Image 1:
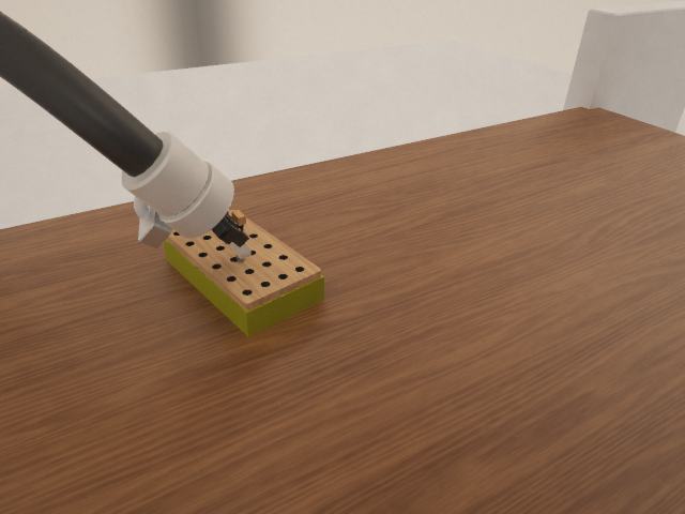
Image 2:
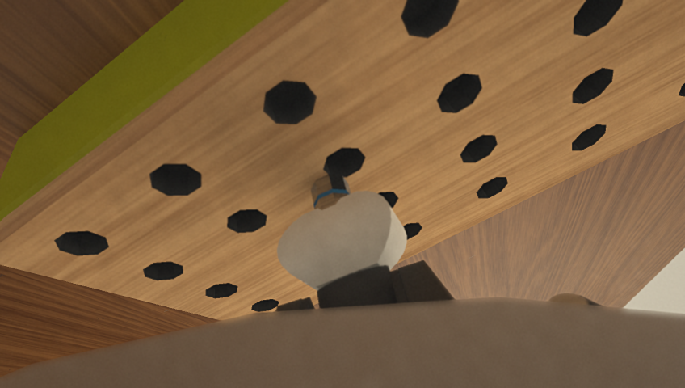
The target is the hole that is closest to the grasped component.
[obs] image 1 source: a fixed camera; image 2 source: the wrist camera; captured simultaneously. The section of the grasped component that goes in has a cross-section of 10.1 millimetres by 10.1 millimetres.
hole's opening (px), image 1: [234, 259]
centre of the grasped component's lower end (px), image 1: [240, 260]
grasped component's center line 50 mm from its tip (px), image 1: [239, 227]
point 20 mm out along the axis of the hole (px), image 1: [233, 246]
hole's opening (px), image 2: [344, 163]
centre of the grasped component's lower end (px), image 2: [329, 185]
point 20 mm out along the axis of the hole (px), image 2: [366, 221]
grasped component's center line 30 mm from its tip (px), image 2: [352, 282]
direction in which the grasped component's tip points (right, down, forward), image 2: [-0.21, -0.78, 0.59]
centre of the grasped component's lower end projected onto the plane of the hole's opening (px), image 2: [328, 184]
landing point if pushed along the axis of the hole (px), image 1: [240, 261]
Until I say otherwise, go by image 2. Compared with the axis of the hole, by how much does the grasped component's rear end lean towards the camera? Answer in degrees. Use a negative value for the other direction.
-1
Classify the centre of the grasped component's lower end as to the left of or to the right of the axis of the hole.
left
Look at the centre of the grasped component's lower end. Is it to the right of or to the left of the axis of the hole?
left
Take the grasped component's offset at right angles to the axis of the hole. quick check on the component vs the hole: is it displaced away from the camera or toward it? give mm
away from the camera, 6.4 mm
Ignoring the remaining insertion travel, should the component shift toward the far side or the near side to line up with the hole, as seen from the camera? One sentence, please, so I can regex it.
It should shift toward the near side.
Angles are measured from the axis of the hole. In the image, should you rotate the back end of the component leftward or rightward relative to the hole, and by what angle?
Rightward, 3°
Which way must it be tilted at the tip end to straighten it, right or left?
left
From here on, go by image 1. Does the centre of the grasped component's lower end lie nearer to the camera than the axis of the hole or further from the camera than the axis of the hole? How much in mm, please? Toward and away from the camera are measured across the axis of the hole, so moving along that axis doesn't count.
nearer, 4.6 mm
